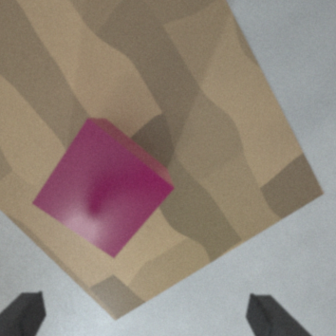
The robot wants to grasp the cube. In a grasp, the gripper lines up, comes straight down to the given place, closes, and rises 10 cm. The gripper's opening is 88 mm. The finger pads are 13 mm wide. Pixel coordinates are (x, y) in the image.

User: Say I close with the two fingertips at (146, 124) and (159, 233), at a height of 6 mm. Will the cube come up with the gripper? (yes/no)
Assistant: no
